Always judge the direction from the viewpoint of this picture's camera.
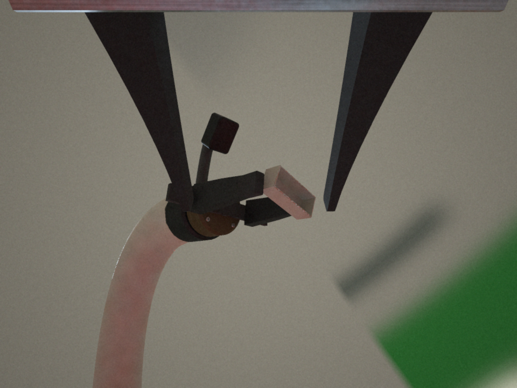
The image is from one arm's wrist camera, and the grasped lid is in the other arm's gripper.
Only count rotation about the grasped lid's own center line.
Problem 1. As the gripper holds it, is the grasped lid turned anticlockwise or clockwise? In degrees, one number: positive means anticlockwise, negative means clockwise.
-17

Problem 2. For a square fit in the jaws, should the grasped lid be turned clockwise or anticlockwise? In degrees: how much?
17° anticlockwise
